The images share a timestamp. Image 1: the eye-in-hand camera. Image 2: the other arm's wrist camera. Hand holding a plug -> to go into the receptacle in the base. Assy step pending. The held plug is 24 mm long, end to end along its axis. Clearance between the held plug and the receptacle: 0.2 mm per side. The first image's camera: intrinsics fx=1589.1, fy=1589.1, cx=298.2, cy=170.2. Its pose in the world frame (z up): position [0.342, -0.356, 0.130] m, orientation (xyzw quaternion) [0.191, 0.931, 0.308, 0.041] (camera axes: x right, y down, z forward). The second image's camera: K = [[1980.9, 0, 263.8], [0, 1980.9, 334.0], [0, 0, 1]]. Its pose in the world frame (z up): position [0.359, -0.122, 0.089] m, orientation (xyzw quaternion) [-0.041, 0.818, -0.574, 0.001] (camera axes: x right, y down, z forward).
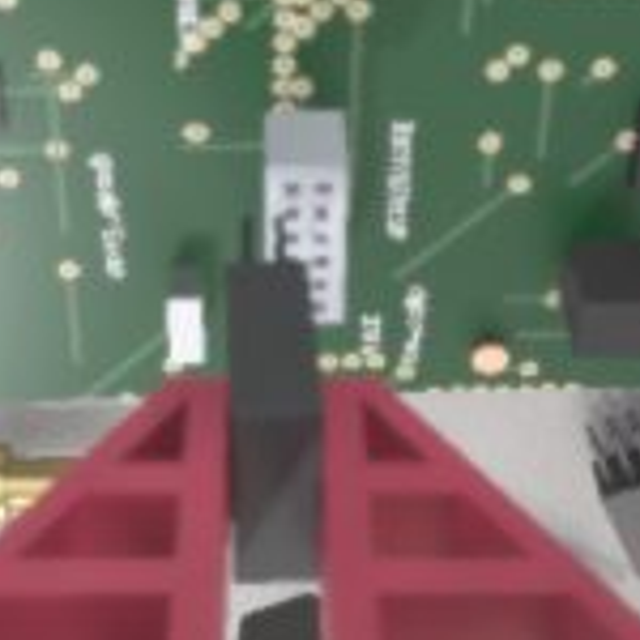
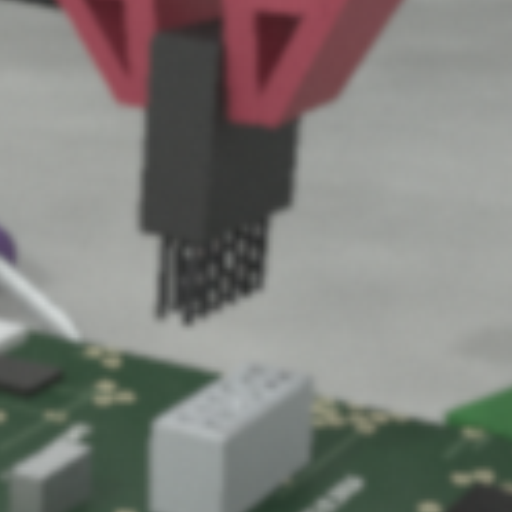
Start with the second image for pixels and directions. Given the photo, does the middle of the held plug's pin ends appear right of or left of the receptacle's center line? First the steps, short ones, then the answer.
Leading end at (211, 303), receptacle at (236, 395)
Gap along the axis ≈ 6.8 mm
Pushed straight in, it lands at (208, 378)
Its miss has a component of 28.8 px left
Scale that way ≈ 11.74 px/mm
Offset = 28.8 / 11.74 = 2.5 mm
Answer: left

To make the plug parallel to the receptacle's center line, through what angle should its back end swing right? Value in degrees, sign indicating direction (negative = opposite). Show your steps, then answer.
Leading end at (211, 303)
10 mm back along its center line: (220, 189)
If it were straight, that would be at (215, 190)
The difference has a component of 4.5 px right
At about 12.02 px/mm, that's 4.5 / 12.02 = 0.4 mm
Its back end leans asin(0.4 / 10) = 2° that way, so its leading end points left
Answer: -2

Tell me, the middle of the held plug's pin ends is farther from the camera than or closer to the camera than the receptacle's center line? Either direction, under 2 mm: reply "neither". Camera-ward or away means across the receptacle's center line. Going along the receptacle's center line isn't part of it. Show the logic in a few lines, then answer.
The second image: leading end at (211, 303), receptacle at (236, 395)
The first image: leading end at (262, 285), receptacle at (306, 250)
Let g be the gap along the axis, d the offset away from the second image's camera, and s the offset to the right in the second image
s ≈ -2.4 mm
In the second image it looks 7.7 mm out along the axis: 0.93 g + 0.37 d = 7.7
In the first image it looks 2.5 mm out along the axis: 0.63 g - 0.71 d - 0.31 s = 2.5
Solving: g = 6.8 mm, d = 3.6 mm
Answer: farther

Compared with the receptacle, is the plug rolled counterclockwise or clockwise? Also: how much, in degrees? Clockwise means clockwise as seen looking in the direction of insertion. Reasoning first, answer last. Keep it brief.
Across its leading end, its midline runs from (194, 299) to (228, 307)
Matched to the receptacle, that would run from (194, 299) to (228, 307)
So it's rolled about 0°
Answer: 0°
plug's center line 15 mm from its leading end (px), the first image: (271, 414)
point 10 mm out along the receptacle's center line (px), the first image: (312, 330)
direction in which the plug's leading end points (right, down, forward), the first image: [-0.06, -0.55, 0.83]
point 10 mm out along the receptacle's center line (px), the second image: (241, 283)
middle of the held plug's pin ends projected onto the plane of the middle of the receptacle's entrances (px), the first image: (260, 231)

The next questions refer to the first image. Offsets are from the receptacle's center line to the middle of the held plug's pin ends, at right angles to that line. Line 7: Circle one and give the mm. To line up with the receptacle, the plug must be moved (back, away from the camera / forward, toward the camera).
Back, away from the camera, 2.3 mm

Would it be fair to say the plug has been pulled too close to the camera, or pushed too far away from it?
pulled
